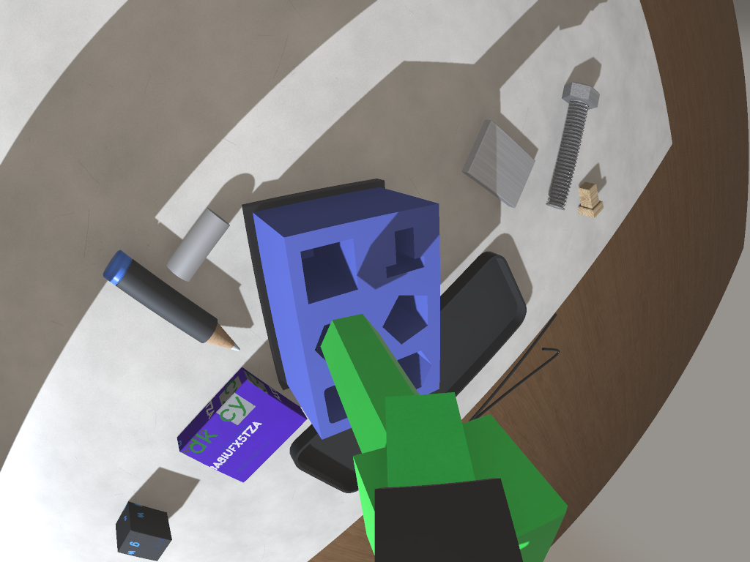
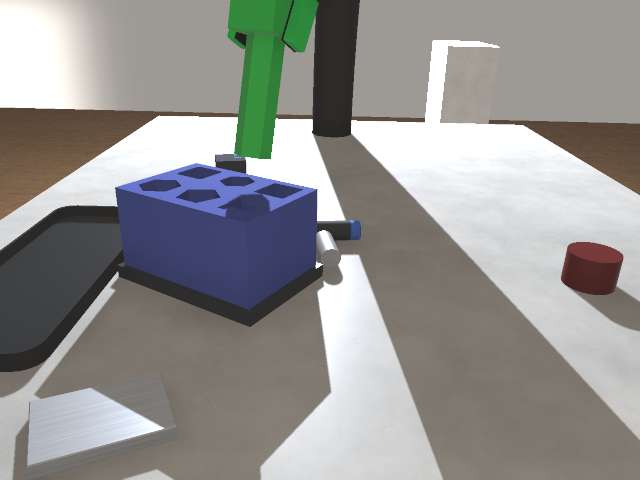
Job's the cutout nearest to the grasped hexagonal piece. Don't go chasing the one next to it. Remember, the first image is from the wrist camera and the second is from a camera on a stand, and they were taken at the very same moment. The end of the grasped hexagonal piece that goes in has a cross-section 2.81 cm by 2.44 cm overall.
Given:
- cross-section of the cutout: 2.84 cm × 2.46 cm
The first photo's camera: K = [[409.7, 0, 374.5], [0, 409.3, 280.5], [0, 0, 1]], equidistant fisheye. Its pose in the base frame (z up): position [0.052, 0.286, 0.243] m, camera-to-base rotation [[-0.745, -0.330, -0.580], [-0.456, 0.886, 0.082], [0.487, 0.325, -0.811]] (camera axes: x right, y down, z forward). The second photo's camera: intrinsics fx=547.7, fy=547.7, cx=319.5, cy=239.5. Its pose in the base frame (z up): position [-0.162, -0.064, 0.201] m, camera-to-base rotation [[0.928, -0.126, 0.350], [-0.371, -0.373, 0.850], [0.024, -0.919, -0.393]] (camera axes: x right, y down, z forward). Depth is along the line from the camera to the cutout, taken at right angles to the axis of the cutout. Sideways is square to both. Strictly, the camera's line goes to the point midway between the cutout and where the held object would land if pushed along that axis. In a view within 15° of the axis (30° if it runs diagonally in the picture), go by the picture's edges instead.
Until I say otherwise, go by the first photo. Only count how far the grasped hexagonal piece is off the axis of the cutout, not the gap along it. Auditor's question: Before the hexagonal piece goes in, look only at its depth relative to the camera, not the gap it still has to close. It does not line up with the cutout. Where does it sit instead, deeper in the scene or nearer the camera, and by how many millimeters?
Nearer the camera, 13.0 mm
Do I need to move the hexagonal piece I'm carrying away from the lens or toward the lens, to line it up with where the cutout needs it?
I need to move it away from the lens.
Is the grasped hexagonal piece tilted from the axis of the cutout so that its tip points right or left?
Right
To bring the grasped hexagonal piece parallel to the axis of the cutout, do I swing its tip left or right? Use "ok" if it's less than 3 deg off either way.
Left
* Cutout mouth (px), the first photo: [339, 341]
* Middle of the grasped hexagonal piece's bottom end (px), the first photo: [350, 340]
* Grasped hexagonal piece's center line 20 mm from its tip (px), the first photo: [362, 362]
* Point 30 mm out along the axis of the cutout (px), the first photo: [367, 370]
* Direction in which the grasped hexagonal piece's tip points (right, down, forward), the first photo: [-0.30, -0.36, 0.89]
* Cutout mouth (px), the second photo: [237, 181]
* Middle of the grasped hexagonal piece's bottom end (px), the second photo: [252, 156]
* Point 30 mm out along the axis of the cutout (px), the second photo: [235, 143]
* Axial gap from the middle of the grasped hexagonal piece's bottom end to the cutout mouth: 21.4 mm
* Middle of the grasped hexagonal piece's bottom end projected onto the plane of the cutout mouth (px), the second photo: [253, 183]
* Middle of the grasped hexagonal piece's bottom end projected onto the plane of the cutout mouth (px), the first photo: [331, 321]
